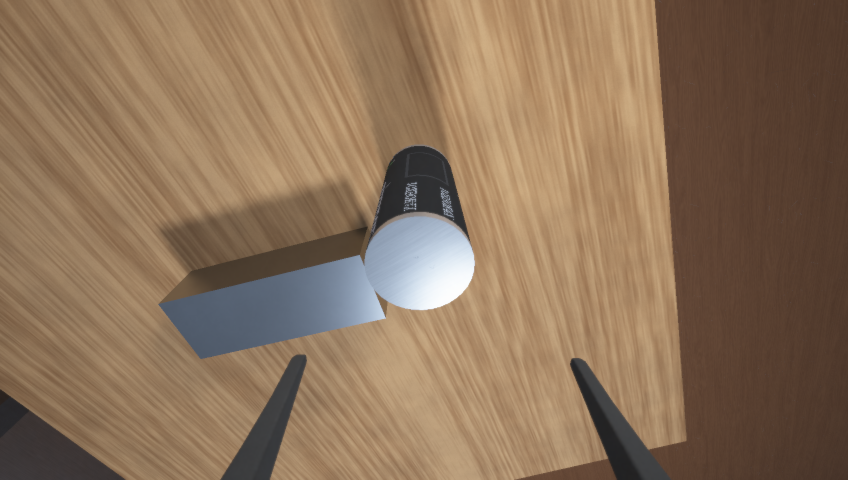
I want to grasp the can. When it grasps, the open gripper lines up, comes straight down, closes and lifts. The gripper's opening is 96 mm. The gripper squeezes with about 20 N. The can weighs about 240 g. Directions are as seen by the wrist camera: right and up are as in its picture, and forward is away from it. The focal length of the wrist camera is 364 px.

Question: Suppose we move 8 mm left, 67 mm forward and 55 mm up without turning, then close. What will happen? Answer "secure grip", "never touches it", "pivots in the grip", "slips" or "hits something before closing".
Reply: secure grip
